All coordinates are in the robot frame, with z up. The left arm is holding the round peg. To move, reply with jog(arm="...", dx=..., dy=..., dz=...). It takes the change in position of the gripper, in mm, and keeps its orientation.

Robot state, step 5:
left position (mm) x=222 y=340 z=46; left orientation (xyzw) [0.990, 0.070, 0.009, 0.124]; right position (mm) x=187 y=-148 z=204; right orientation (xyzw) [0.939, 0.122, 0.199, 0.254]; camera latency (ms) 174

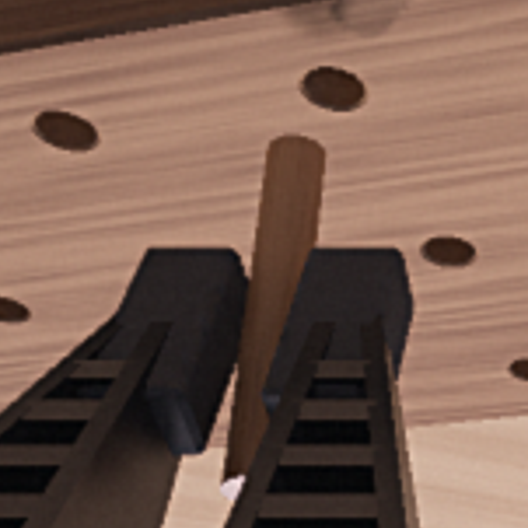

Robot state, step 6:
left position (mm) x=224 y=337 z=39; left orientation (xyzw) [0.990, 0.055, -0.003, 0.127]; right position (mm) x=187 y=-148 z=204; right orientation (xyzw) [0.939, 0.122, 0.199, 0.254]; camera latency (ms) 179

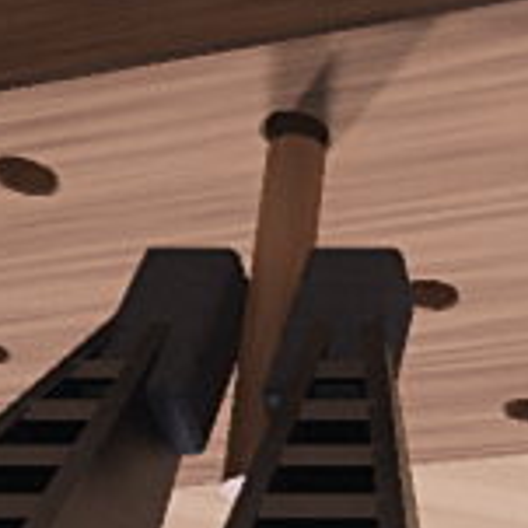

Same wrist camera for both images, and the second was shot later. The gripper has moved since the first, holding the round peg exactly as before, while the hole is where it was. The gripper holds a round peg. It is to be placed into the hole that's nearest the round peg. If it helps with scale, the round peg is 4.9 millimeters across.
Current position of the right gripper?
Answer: x=187 y=-148 z=204
